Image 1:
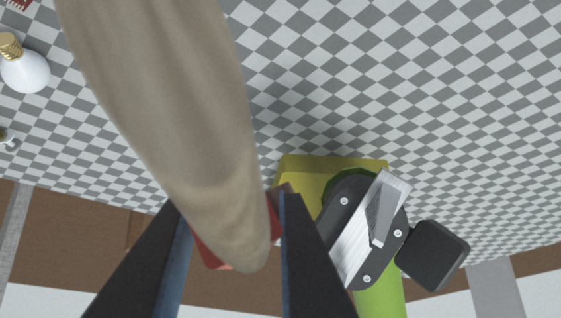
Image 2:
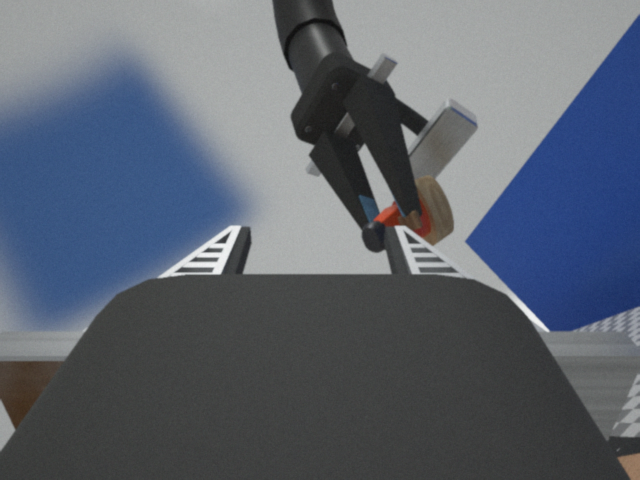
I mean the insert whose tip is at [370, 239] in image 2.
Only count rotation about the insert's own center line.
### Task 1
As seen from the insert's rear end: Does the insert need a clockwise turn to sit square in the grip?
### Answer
yes
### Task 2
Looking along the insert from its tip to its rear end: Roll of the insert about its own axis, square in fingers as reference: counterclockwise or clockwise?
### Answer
clockwise
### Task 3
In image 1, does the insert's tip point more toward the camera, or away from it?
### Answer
away
